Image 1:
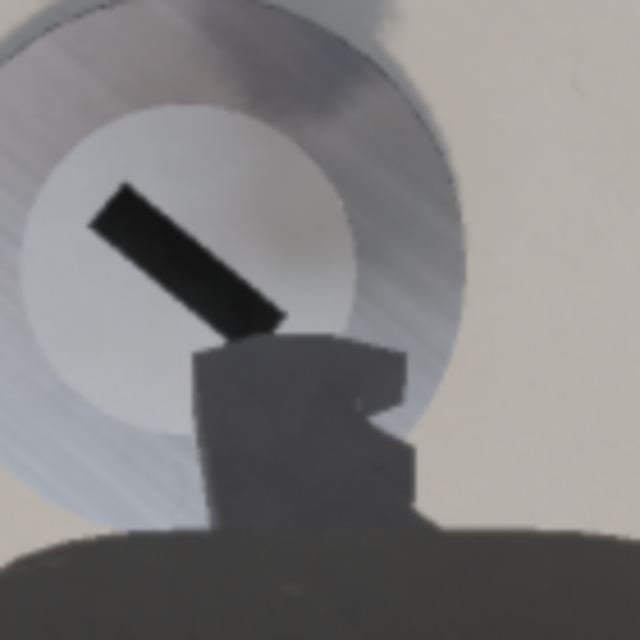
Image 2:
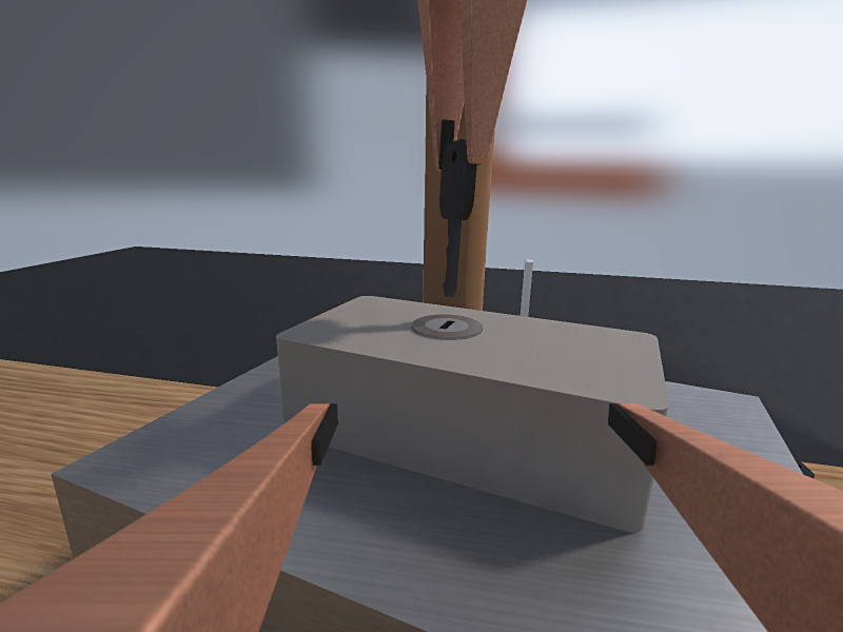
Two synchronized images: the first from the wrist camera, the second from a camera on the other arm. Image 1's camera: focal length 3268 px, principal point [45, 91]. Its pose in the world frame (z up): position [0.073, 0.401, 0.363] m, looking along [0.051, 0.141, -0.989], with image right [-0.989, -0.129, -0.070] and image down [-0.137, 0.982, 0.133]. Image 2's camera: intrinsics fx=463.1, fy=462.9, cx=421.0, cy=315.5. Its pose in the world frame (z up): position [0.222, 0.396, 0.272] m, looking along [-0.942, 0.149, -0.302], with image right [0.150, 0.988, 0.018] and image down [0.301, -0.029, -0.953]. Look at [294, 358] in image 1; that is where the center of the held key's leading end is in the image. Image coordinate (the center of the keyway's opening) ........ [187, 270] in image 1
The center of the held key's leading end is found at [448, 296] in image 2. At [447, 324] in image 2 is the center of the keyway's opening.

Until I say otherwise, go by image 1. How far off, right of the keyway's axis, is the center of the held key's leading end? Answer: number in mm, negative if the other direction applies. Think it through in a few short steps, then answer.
Leading end at [294, 358], keyway at [187, 270]
Gap along the axis ≈ 8.9 mm
Pushed straight in, it lands at [293, 315]
Its miss has a component of 106.3 px right
Scale that way ≈ 22.67 px/mm
Offset = 106.3 / 22.67 = 4.7 mm
Final answer: 4.7
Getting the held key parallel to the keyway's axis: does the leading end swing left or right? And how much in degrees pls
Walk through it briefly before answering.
Leading end at [294, 358]
30 mm back along its center line: [363, 610]
If it were straight, that would be at [299, 556]
The difference has a component of 64.6 px right
At about 30.94 px/mm, that's 64.6 / 30.94 = 2.1 mm
Its back end leans asin(2.1 / 30) = 4° that way, so its leading end points left
Final answer: 4 deg right
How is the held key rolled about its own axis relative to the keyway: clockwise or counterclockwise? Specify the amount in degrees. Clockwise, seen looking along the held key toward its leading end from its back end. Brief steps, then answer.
Across its leading end, its midline runs from [262, 358] to [326, 358]
Matched to the keyway, that would run from [270, 338] to [319, 377]
So it's rolled about 39° counterclockwise
Final answer: 39 deg counterclockwise
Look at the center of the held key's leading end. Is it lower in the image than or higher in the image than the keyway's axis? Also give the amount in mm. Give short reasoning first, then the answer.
Leading end at [294, 358], keyway at [187, 270]
Gap along the axis ≈ 8.9 mm
Pushed straight in, it lands at [293, 315]
Its miss has a component of 43.3 px down in the image
Scale that way ≈ 22.25 px/mm
Offset = 43.3 / 22.25 = 1.9 mm
Final answer: 1.9 mm lower
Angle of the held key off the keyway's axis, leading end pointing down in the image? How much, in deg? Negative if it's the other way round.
-3
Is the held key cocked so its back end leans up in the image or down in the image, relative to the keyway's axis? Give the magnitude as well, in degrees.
3 deg down
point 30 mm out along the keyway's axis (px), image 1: [164, 430]
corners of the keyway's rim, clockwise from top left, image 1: [124, 180], [288, 314], [250, 360], [86, 226]
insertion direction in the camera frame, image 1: [0.07, -0.13, 0.99]
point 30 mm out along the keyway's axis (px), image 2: [450, 238]
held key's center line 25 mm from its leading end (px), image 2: [453, 224]
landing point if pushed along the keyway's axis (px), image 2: [447, 320]
